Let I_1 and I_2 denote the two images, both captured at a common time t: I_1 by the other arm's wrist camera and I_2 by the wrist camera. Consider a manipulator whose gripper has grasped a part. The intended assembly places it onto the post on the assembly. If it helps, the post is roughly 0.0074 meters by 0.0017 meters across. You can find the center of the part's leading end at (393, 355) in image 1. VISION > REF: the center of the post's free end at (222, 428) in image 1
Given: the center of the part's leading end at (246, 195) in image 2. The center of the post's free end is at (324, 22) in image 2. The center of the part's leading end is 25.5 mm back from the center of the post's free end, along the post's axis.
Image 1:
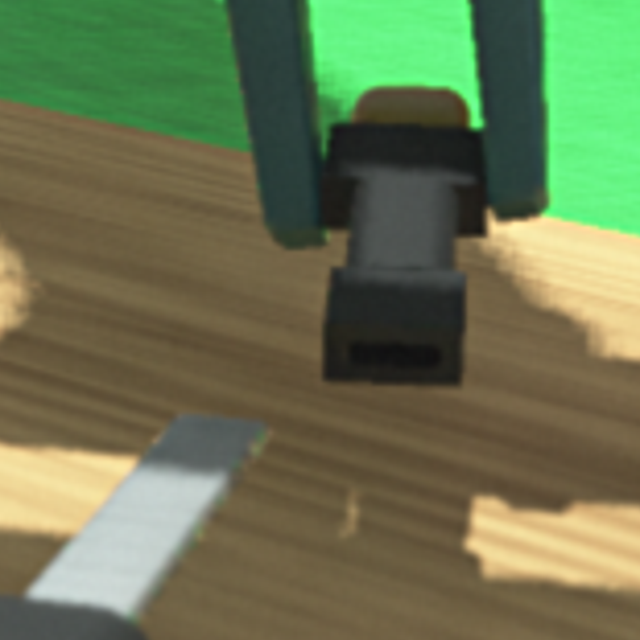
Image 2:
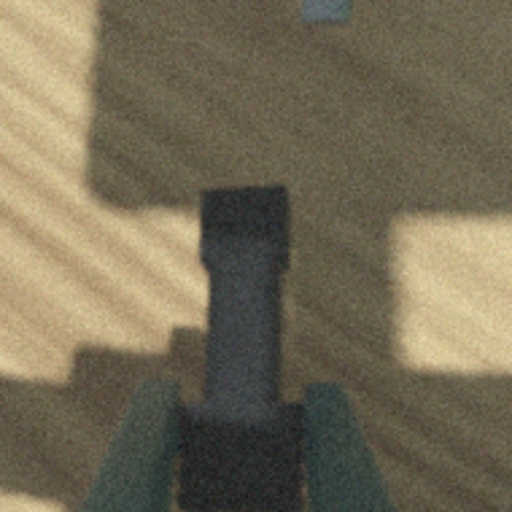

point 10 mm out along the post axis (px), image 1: (248, 393)
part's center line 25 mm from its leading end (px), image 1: (403, 226)
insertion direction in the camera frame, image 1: [-0.16, 0.32, -0.93]
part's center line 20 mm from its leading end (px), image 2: (243, 337)
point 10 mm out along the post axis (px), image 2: (319, 88)
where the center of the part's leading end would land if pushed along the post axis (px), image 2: (264, 21)
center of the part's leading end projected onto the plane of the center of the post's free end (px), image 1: (340, 440)
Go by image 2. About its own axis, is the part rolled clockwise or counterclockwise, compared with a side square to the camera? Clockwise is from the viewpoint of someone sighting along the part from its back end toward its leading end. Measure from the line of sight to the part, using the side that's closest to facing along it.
counterclockwise
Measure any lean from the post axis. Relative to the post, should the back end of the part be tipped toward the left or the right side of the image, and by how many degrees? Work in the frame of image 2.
Toward the left side, 4.6 degrees
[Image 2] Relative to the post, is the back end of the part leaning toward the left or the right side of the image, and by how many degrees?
Toward the right side, 4.6 degrees
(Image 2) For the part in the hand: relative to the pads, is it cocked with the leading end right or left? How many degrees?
0.0 deg
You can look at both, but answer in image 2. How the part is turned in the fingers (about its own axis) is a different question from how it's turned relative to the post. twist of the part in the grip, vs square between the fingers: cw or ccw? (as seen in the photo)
ccw
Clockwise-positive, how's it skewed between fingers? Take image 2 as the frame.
-11.0°
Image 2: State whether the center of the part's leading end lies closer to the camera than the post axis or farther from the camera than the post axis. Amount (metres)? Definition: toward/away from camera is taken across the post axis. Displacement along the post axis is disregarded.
0.002 m farther
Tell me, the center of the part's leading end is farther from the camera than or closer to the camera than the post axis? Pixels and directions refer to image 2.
farther
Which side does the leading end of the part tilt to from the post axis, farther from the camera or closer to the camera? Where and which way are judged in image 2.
farther
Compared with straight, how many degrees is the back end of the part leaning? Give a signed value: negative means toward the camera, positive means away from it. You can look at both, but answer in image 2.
-13.8°
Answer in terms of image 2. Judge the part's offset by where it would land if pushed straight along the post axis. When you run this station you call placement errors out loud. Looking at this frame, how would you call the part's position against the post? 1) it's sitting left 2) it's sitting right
1
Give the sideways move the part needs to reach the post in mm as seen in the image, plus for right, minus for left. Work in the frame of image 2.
+9 mm
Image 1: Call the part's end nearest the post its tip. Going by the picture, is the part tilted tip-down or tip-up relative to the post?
tip-down
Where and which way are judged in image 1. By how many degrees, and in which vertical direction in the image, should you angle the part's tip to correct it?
13.1° up
